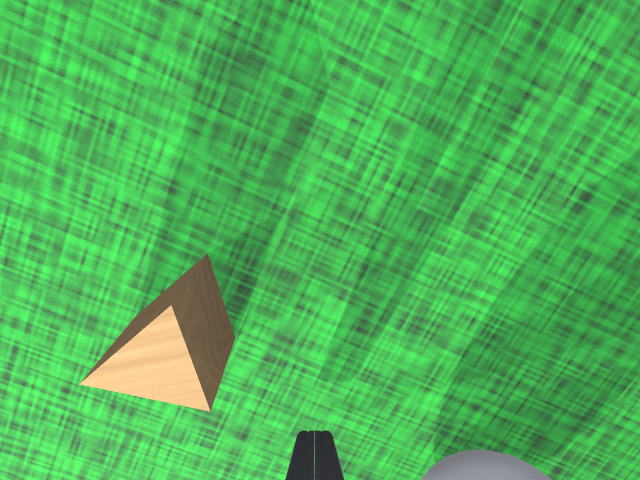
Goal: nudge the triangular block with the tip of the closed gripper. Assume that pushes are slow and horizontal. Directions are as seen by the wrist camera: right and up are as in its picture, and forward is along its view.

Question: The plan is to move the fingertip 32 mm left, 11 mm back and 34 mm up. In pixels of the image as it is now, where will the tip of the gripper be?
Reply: [218, 345]

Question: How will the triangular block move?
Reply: It slides along with almost no turn.
